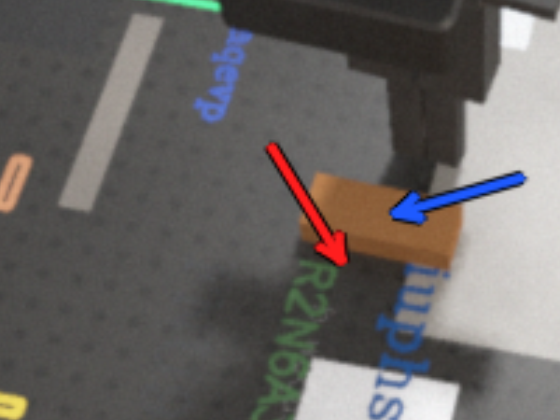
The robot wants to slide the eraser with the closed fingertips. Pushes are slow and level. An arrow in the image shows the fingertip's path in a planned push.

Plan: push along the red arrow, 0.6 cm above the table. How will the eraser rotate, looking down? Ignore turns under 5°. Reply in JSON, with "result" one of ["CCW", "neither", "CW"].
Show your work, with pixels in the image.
The push goes from [271, 147] to [341, 260].
In the image, it goes mostly down.
The center of mass is at [382, 221].
The push's line passes left of the center of mass.
Pushing down, left of the center of mass, turns it counterclockwise.
Answer: {"result": "CCW"}
